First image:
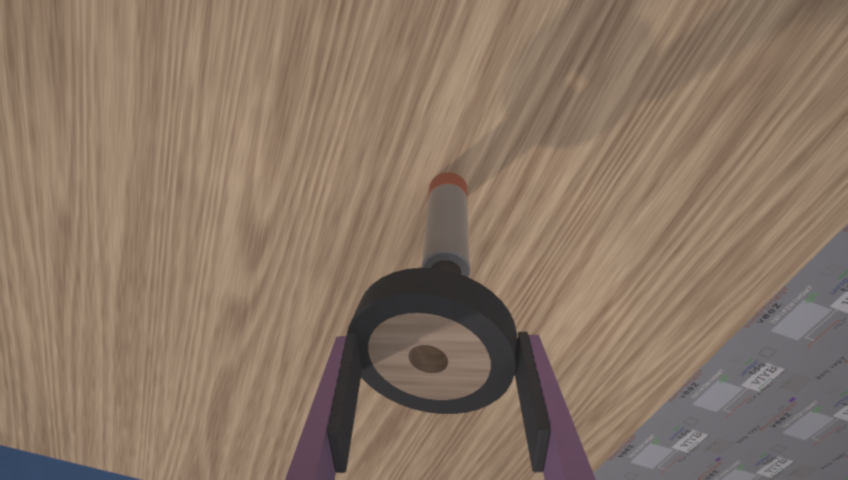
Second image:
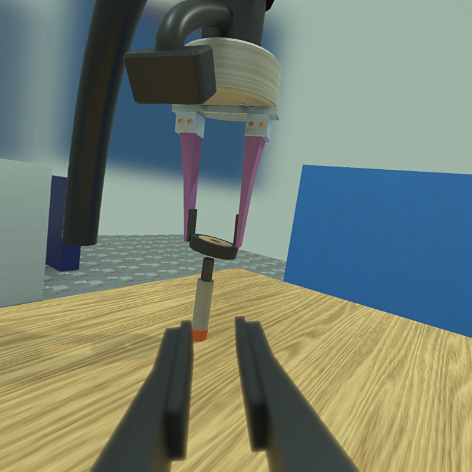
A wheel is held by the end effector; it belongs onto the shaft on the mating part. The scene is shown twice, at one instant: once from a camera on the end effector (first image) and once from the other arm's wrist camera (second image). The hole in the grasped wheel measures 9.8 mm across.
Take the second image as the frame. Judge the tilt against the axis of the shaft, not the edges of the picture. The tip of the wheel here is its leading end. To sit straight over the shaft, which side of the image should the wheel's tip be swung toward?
Right
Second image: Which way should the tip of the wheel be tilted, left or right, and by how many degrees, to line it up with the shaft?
Right, 8 degrees
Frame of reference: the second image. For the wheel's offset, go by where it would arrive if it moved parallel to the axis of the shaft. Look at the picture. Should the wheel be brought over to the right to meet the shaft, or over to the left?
left
